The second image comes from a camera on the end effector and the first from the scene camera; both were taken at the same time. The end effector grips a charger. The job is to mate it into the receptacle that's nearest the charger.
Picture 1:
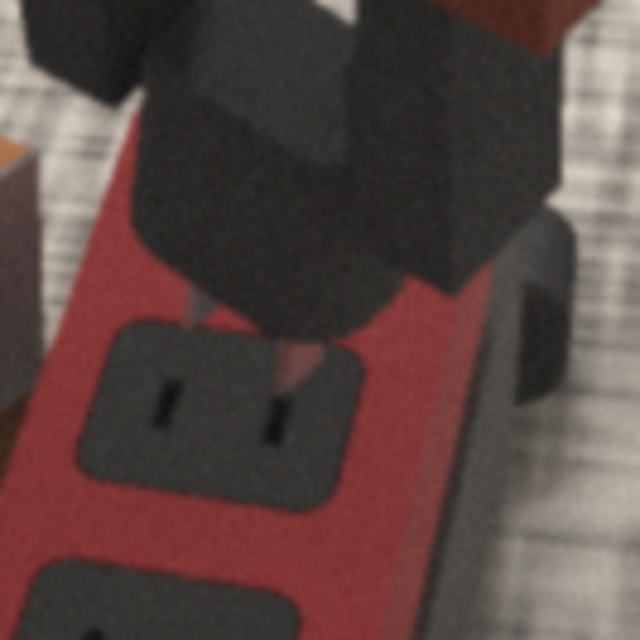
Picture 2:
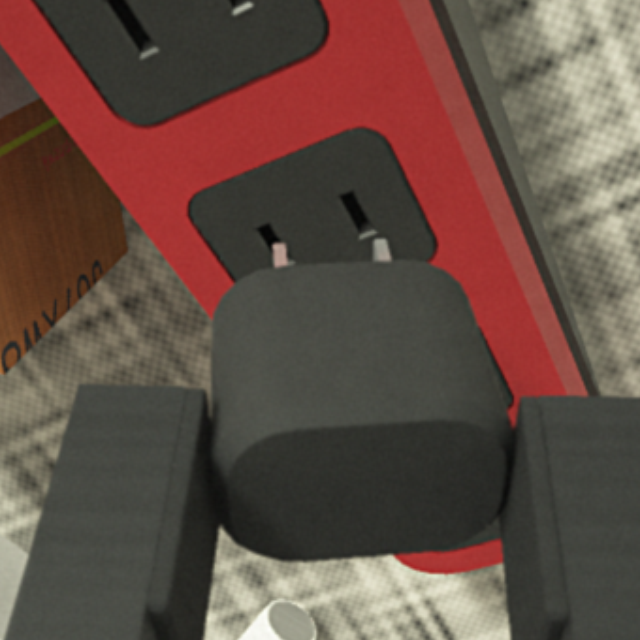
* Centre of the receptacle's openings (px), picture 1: (221, 412)
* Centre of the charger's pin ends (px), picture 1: (250, 344)
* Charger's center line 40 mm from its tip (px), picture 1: (293, 84)
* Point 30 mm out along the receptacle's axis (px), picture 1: (201, 232)
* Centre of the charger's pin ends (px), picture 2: (329, 261)
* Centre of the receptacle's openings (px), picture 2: (314, 231)
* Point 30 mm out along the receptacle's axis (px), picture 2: (302, 386)
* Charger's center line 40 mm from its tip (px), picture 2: (365, 480)
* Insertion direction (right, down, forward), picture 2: [0.01, -0.76, 0.64]
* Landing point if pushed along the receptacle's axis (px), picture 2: (332, 212)
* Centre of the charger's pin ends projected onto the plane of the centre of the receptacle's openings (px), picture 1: (256, 405)

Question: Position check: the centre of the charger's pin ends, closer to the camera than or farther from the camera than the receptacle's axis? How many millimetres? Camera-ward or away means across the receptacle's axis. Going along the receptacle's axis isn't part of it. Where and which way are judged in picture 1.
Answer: Farther, 0.5 mm

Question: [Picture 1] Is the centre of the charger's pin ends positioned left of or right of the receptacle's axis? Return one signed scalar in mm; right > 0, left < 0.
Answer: 4.0

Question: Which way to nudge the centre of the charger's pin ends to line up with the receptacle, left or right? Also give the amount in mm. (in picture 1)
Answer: Left, 4.0 mm

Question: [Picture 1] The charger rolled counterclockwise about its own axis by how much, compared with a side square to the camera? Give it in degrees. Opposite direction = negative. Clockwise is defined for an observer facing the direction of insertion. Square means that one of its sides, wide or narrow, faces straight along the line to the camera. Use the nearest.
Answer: -32

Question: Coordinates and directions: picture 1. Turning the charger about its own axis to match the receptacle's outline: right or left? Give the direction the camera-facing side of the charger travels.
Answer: Right

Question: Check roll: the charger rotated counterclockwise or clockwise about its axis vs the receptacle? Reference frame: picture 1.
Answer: Clockwise

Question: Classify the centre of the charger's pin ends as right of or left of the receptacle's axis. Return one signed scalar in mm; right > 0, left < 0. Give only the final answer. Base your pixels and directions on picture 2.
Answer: 2.3

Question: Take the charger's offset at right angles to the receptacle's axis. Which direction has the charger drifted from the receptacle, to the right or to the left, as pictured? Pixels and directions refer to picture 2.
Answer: It has drifted to the right.
